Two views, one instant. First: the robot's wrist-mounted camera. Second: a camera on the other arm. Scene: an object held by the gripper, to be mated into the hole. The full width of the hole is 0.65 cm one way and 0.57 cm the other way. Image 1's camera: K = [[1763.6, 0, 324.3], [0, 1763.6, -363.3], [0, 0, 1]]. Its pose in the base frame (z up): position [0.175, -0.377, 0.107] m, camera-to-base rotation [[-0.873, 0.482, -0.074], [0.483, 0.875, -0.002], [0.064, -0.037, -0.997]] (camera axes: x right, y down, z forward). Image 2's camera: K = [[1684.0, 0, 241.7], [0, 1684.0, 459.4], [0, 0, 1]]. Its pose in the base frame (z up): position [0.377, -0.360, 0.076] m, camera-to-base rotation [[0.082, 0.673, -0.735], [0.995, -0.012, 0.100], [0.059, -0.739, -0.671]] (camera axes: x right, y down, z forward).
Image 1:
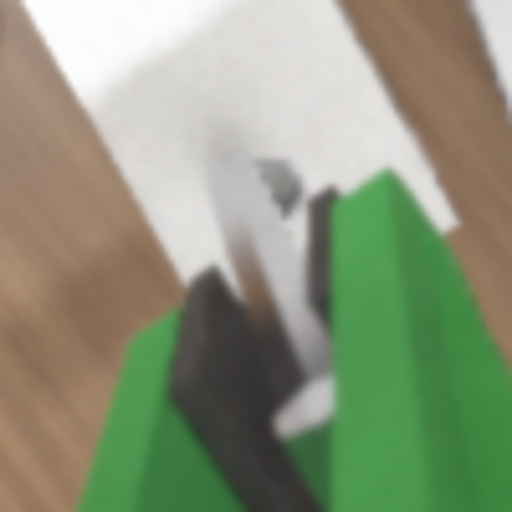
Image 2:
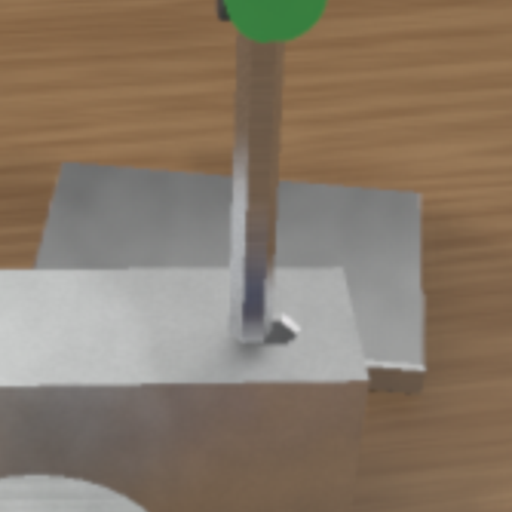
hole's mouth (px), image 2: [272, 329]
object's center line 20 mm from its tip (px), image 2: [254, 204]
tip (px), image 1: [233, 178]
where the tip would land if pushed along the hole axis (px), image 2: [249, 339]
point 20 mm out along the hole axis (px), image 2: [283, 208]
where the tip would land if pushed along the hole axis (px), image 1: [233, 175]
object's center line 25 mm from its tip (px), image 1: [258, 238]
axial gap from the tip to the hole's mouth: 1.1 mm
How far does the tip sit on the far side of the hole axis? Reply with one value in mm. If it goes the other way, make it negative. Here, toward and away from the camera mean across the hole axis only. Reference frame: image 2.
-2.7
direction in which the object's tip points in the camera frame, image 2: [-0.03, 0.80, 0.60]
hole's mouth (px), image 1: [270, 194]
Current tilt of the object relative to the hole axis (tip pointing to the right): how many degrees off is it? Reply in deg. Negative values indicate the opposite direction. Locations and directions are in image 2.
2
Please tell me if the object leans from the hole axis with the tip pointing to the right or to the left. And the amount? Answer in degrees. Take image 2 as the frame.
2 deg right
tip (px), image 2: [250, 333]
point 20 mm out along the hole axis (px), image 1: [278, 258]
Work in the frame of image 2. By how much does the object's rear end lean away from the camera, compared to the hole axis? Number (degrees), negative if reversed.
5
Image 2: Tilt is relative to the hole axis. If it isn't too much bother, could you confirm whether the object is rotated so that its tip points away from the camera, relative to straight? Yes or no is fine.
No
